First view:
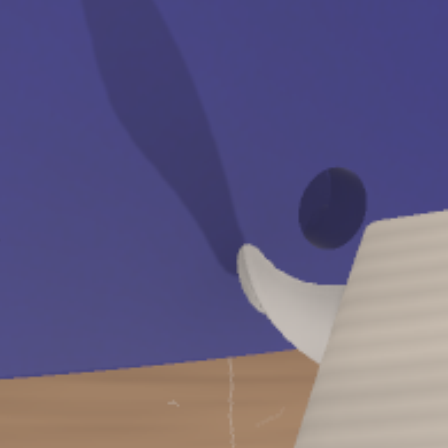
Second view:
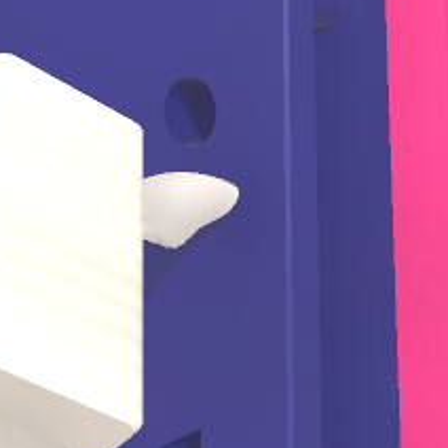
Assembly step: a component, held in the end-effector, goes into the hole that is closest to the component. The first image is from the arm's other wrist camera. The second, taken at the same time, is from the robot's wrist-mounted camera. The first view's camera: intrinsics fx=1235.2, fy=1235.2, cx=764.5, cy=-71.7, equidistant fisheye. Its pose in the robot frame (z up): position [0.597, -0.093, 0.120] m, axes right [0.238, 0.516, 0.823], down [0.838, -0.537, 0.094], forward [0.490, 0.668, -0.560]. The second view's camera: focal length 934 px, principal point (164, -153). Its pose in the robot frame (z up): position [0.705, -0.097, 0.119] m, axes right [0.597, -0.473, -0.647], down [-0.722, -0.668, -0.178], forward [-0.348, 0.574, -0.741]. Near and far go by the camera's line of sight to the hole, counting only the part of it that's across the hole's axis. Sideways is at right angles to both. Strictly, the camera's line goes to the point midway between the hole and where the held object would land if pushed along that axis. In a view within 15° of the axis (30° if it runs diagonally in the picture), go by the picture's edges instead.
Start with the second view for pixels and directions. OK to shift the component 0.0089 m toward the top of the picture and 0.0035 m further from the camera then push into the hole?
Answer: Yes. It's already straight, so go ahead.
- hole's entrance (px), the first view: (333, 208)
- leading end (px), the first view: (257, 279)
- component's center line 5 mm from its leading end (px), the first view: (294, 299)
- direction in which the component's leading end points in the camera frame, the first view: [-0.82, -0.09, 0.56]
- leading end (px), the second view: (214, 202)
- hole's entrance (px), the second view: (189, 110)
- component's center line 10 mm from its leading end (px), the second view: (146, 214)
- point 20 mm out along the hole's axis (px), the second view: (46, 117)
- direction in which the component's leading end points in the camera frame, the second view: [0.65, 0.18, 0.74]
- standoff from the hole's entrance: 0.0020 m
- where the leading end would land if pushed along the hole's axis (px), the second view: (226, 200)
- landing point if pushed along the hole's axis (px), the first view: (243, 271)
